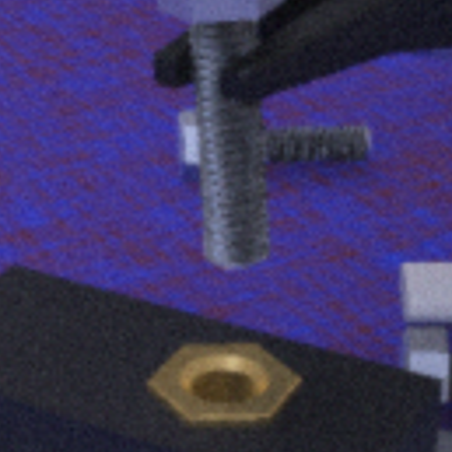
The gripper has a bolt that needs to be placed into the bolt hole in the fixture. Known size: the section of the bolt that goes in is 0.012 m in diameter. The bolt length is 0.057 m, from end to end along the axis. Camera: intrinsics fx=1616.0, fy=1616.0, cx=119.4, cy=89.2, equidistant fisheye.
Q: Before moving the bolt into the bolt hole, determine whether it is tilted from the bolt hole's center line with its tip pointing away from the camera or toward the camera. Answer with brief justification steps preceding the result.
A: If it were straight, the bolt would be seen about 61° from end-on
It's seen about 64° from end-on
Its upper end leans 64 - 61 = 3° away from the camera, so its tip points toward the camera
Answer: Toward

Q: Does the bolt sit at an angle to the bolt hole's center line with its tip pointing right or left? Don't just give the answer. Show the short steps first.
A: Tip at (237, 254)
30 mm back along its center line: (228, 97)
If it were straight, that would be at (242, 100)
The difference has a component of 14.0 px left
At about 5.83 px/mm, that's 14.0 / 5.83 = 2.4 mm
Its upper end leans asin(2.4 / 30) = 5° that way, so its tip points right
Answer: Right

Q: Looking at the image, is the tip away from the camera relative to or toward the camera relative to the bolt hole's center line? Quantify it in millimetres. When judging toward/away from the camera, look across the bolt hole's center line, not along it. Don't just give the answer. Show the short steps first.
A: Tip at (237, 254), bolt hole at (224, 378)
Gap along the axis ≈ 25.4 mm
Pushed straight in, it lands at (234, 373)
Its miss has a component of 5.7 px away from the camera
Scale that way ≈ 2.93 px/mm
Offset = 5.7 / 2.93 = 1.9 mm
Answer: Away, 1.9 mm

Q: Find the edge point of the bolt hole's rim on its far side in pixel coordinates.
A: (225, 360)

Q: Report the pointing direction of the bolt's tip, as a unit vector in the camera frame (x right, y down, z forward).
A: [0.08, 0.94, 0.34]

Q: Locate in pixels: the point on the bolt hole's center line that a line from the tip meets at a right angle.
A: (227, 259)
